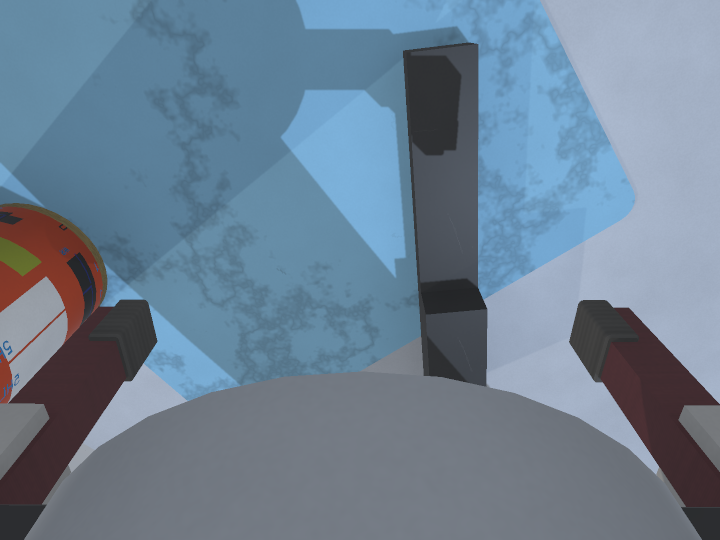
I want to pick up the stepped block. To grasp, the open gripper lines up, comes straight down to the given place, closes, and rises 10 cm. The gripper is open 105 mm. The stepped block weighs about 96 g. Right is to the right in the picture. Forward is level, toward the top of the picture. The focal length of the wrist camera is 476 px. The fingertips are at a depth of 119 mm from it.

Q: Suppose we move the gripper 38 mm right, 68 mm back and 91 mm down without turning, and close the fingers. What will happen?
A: It's held firmly, and lifts cleanly.

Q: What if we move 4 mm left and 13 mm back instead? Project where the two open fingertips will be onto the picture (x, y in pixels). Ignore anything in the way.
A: (149, 361) and (548, 362)

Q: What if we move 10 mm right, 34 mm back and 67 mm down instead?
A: (258, 299) and (515, 299)
